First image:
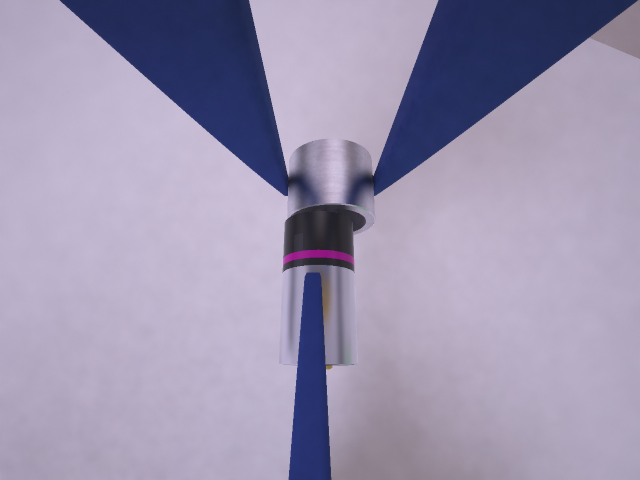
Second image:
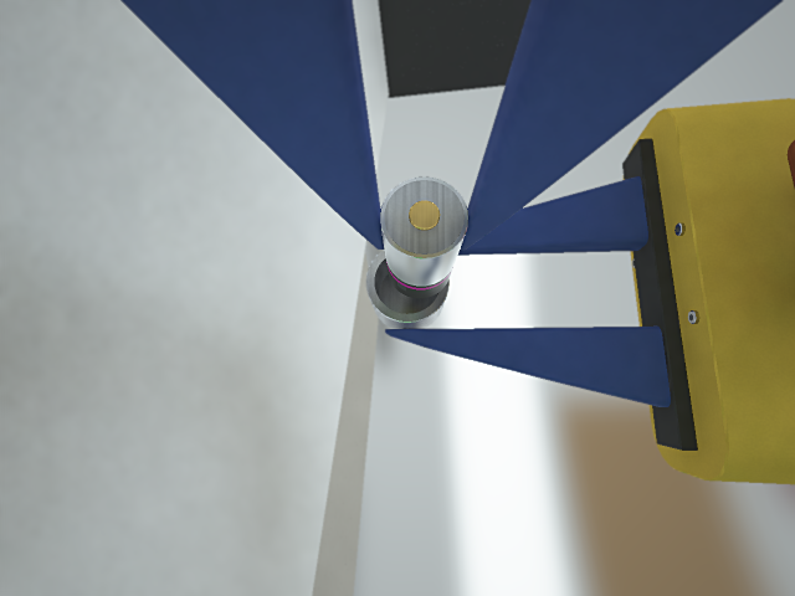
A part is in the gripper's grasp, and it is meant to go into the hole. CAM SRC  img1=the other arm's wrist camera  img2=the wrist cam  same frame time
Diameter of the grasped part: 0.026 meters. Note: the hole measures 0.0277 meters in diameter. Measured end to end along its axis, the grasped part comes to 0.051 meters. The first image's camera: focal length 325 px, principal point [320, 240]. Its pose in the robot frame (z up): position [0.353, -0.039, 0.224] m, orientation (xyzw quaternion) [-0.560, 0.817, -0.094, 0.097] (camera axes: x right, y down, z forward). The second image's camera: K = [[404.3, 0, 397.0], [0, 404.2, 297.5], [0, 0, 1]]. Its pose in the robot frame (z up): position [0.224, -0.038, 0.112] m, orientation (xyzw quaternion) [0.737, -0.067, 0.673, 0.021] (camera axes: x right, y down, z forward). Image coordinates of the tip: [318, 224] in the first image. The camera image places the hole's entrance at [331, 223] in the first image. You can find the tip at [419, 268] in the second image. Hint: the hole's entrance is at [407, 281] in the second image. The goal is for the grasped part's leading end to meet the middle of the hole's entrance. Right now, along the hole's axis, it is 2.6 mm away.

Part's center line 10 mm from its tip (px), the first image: [318, 249]
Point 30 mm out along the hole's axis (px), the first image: [331, 298]
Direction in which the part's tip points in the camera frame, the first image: [0.00, -0.94, 0.34]
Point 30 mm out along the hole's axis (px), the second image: [406, 257]
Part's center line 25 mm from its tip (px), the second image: [421, 246]
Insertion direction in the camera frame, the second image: [0.03, 0.23, 0.97]
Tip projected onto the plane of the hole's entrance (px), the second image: [419, 270]
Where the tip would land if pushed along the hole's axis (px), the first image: [318, 218]
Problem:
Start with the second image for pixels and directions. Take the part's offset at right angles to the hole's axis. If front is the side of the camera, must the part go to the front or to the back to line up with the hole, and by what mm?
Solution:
To the front, 5 mm.
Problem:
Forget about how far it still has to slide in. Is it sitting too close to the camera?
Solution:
No
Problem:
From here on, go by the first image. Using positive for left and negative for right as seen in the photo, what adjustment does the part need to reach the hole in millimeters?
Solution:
-5 mm
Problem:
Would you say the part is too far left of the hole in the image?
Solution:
Yes
